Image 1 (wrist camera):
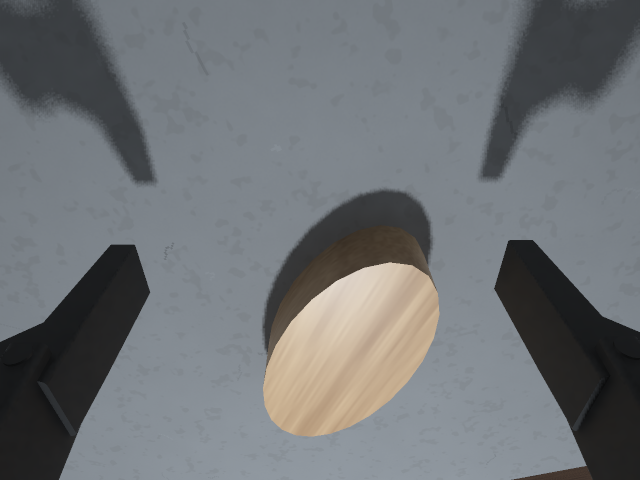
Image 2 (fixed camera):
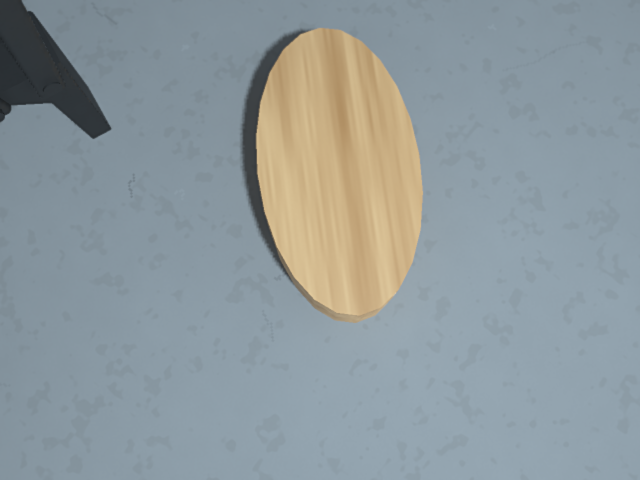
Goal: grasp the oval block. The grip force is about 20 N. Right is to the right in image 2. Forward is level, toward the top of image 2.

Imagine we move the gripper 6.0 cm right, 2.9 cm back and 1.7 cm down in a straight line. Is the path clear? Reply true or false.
false
